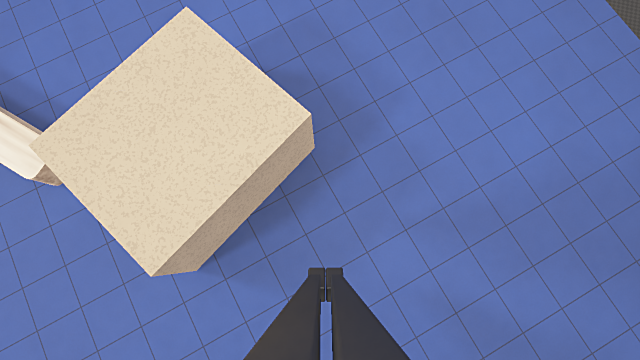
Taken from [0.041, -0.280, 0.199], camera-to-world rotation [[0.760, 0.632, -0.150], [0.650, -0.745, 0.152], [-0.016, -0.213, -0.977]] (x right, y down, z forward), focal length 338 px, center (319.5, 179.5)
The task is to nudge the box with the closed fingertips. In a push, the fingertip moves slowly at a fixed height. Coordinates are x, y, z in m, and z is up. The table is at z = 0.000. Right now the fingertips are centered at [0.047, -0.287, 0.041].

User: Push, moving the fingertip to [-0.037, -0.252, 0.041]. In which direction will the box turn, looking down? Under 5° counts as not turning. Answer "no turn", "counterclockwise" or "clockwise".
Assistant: counterclockwise

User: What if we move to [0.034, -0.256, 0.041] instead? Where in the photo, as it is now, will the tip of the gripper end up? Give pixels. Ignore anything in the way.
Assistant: [345, 204]
